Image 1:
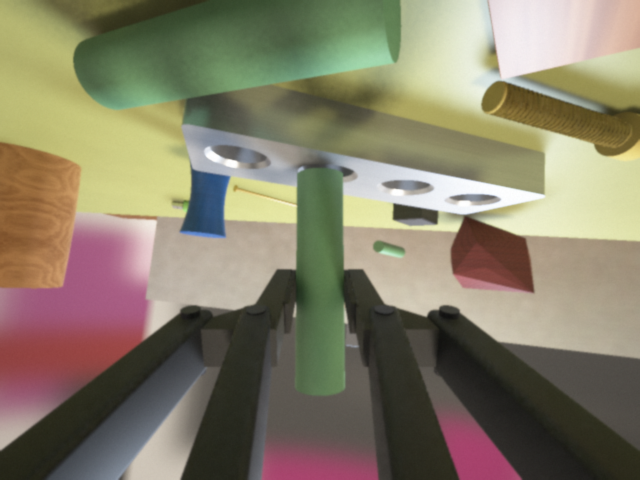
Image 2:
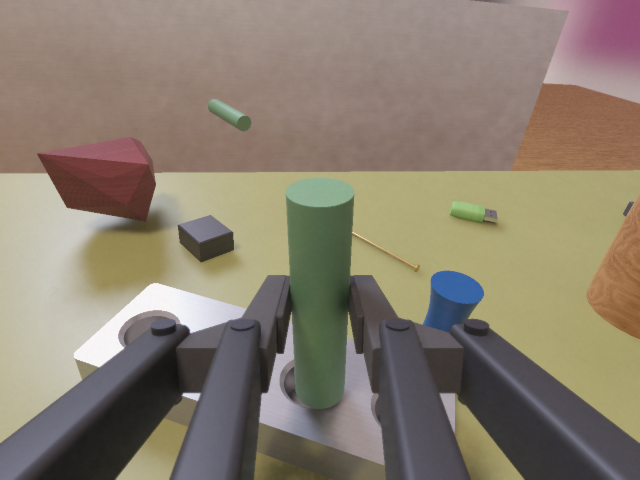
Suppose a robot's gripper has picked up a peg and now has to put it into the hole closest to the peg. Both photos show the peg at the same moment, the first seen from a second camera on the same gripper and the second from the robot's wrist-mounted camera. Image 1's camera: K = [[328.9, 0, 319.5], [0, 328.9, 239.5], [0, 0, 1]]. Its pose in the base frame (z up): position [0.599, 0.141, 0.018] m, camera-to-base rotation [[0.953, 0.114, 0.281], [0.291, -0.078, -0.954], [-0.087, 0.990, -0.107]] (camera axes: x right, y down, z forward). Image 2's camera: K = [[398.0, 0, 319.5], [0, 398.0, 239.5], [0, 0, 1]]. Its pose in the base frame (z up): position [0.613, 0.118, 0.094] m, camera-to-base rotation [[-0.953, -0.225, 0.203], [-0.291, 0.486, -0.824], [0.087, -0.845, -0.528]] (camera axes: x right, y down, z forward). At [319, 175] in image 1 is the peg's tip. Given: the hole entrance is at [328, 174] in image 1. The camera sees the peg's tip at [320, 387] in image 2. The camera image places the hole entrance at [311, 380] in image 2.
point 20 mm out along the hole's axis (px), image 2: [316, 338]
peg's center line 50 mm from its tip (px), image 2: [320, 264]

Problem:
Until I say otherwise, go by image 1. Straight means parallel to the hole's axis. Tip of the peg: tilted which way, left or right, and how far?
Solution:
5° to the left

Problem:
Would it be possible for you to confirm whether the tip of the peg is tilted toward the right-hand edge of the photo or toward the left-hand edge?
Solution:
It is tilted toward the left-hand edge.

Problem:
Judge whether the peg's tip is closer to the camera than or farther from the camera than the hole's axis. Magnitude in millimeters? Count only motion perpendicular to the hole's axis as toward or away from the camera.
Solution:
closer, 3.9 mm

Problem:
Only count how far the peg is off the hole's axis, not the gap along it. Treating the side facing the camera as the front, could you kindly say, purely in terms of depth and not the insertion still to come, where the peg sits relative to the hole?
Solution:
In front of it
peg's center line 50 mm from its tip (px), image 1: [319, 320]
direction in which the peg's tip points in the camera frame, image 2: [0.00, 0.85, 0.53]

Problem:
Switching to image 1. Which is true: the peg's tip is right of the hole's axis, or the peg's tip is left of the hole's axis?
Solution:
left

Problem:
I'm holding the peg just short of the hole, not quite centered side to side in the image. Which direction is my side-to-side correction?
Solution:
Rightward.
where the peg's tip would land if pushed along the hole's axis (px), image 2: [319, 390]
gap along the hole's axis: 1.9 mm
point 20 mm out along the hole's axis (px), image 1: [323, 228]
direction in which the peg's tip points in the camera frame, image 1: [0.00, -0.99, 0.11]
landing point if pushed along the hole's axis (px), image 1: [320, 170]

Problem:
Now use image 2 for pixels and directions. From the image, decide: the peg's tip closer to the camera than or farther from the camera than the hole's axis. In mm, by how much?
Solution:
closer, 3.7 mm
